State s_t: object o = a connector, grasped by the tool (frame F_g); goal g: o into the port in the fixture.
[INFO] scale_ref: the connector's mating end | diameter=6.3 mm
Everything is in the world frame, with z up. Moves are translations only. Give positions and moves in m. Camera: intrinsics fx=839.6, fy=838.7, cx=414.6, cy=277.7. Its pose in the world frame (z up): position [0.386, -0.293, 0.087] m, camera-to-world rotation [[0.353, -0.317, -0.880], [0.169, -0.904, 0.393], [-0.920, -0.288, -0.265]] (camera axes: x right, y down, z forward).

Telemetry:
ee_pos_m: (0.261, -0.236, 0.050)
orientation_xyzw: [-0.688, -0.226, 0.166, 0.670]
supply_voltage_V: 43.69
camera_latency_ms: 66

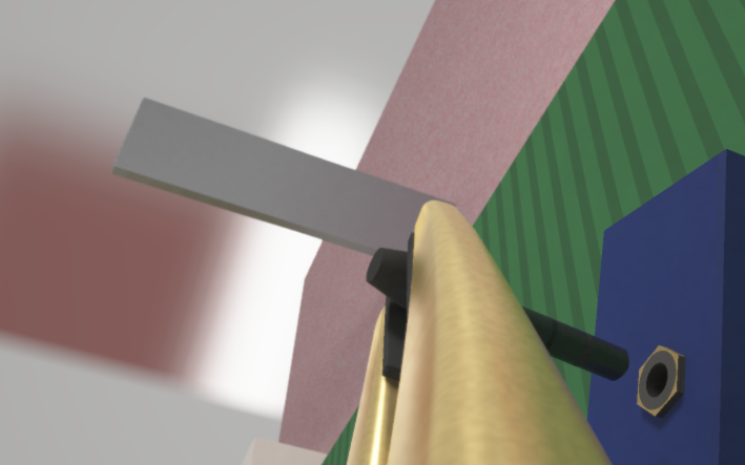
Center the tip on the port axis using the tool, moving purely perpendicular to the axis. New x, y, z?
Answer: (0.257, -0.235, 0.050)

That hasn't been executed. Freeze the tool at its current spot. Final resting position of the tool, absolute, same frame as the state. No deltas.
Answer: (0.261, -0.236, 0.050)

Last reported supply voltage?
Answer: 43.69 V
